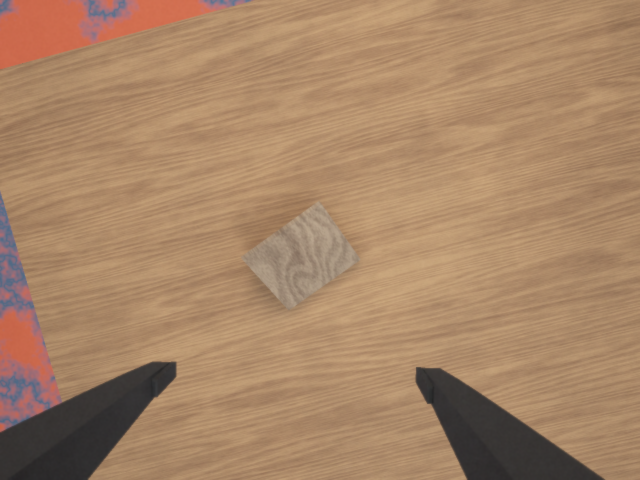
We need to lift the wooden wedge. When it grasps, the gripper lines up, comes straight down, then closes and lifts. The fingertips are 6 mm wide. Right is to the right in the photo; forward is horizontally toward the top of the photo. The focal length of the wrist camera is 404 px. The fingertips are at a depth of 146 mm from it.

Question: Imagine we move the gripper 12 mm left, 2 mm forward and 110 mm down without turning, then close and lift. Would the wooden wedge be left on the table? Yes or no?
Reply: Yes

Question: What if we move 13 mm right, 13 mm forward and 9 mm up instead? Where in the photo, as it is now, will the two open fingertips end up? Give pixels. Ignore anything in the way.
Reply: (205, 342) and (462, 348)

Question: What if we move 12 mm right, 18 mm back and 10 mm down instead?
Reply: (217, 404) and (440, 409)

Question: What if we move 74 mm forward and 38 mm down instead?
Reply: (204, 174) and (398, 177)

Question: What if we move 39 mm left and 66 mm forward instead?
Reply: (64, 186) and (306, 190)
